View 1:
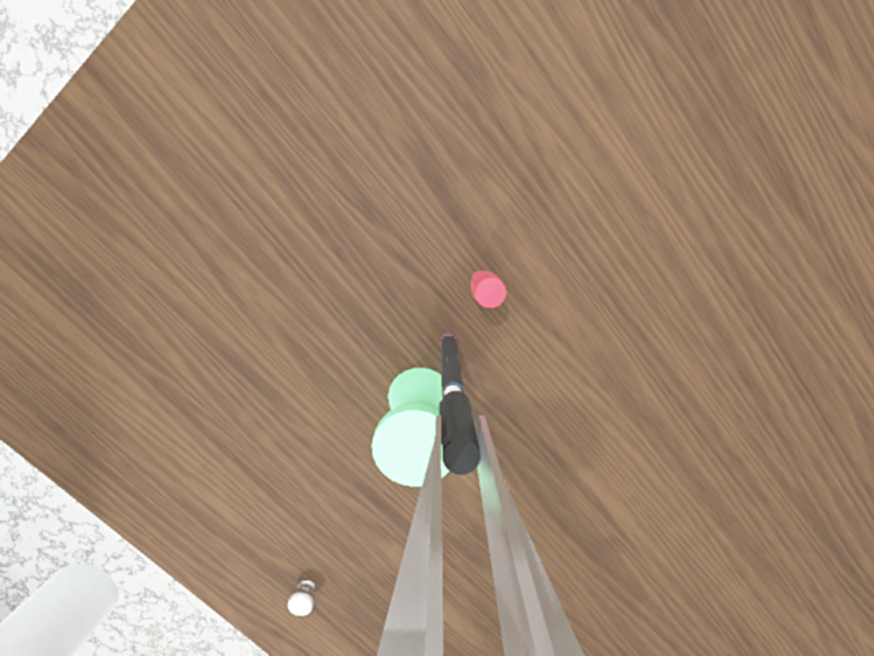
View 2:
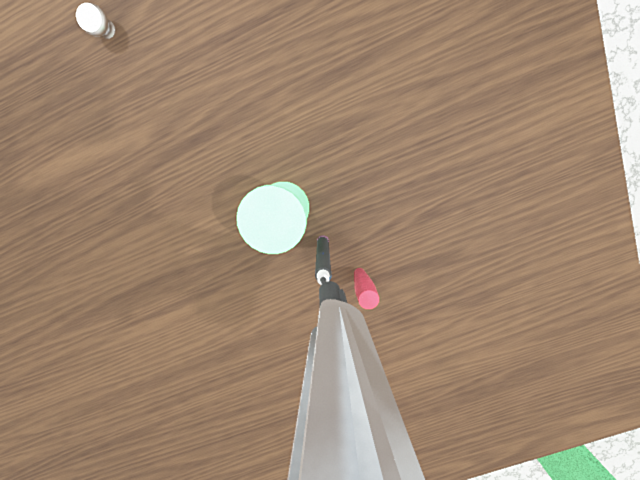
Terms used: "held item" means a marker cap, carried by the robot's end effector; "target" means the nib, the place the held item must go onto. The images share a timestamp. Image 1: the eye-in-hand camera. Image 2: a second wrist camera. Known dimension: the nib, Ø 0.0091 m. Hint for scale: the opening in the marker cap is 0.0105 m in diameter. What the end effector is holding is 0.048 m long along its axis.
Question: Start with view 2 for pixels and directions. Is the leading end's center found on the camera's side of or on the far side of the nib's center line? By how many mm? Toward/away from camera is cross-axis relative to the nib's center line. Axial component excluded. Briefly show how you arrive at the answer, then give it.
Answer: View 2: leading end at x=329, y=290, nib at x=323, y=282
View 1: leading end at x=455, y=404, nib at x=453, y=403
Let g be the gap along the axis, d the offset away from view 2's camera, and s the offset to the right in view 2
s ≈ 4.1 mm
In view 2 it looks 5.4 mm out along the axis: 0.39 g + 0.92 d - 0.02 s = 5.4
In view 1 it looks 0.1 mm out along the axis: 0.44 g - 0.22 d - 0.87 s = 0.1
Solving: g = 9.3 mm, d = 2.0 mm
Final answer: Far side, 2.0 mm
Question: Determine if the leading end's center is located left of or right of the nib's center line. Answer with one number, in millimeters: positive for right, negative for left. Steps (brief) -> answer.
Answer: Leading end at x=329, y=290, nib at x=323, y=282
Gap along the axis ≈ 9.4 mm
Pushed straight on, it lands at x=329, y=285
Its miss has a component of 5.9 px right
Scale that way ≈ 1.45 px/mm
Offset = 5.9 / 1.45 = 4.1 mm
Final answer: 4.1
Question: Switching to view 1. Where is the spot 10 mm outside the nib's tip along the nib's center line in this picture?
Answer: x=454, y=412
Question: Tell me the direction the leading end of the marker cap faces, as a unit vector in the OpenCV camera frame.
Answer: [0.00, -0.22, 0.98]
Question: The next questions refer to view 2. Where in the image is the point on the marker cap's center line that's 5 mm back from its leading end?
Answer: x=330, y=294
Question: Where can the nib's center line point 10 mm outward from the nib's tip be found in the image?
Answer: x=323, y=288
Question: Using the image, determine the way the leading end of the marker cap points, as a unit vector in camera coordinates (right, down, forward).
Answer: [-0.03, -0.26, 0.96]
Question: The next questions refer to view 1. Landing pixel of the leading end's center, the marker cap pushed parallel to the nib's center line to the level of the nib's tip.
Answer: x=454, y=395
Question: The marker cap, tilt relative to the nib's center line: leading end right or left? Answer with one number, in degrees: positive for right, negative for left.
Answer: 0
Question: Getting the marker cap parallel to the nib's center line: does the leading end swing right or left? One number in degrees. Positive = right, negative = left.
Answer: 0
